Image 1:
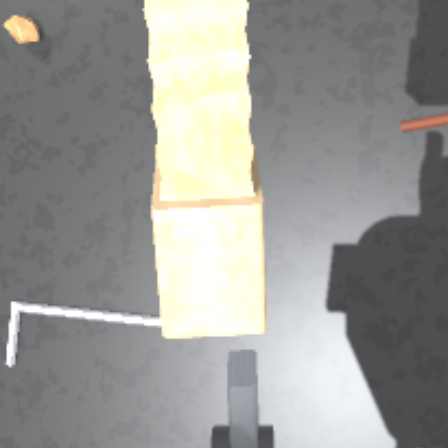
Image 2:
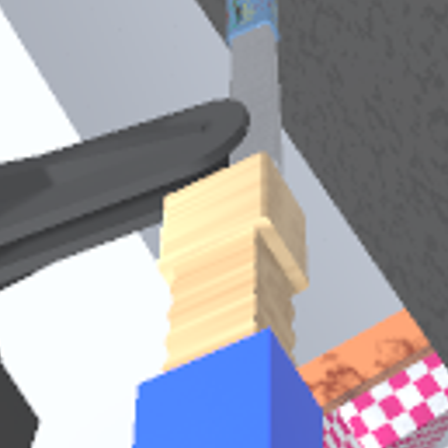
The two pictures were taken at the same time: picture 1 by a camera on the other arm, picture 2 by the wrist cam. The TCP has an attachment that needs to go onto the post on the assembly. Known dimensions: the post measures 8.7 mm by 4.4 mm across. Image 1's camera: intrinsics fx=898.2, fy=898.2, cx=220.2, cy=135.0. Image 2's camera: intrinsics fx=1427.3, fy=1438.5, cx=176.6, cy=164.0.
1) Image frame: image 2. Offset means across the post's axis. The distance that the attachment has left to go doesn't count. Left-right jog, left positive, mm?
-3.5 mm
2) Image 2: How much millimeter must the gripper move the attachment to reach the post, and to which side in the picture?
3.5 mm to the right
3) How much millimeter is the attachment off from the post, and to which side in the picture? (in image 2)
3.5 mm to the left
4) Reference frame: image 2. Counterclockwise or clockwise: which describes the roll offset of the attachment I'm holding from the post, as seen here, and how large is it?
Counterclockwise, 3°.
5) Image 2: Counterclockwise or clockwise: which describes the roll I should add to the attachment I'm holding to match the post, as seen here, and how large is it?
Clockwise, 3°.
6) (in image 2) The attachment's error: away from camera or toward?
Toward the camera.
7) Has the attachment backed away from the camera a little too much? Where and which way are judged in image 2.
No
